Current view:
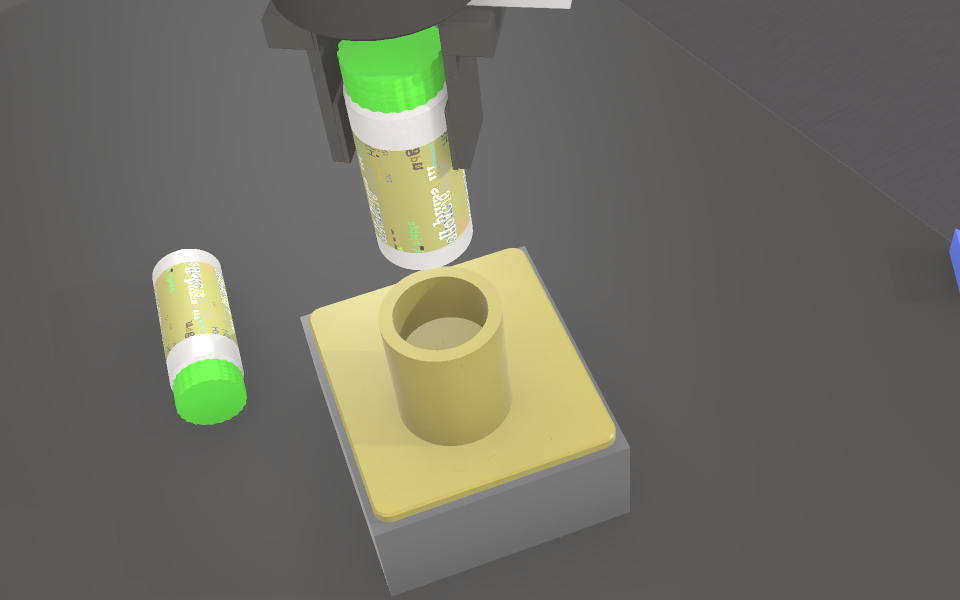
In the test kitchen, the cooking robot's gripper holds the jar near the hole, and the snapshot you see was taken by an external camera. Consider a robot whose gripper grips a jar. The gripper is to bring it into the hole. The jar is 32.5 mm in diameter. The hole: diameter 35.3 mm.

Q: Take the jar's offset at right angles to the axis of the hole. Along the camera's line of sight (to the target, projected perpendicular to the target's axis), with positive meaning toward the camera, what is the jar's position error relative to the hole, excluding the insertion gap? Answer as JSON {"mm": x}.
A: {"mm": 1}

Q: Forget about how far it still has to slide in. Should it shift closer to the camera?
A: No

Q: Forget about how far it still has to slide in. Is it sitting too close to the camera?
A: Yes

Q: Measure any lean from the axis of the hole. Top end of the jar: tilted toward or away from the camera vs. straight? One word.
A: toward

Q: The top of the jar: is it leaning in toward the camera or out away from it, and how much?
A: In toward the camera, 2 degrees

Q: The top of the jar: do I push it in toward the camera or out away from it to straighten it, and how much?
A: Out away from the camera, 2 degrees
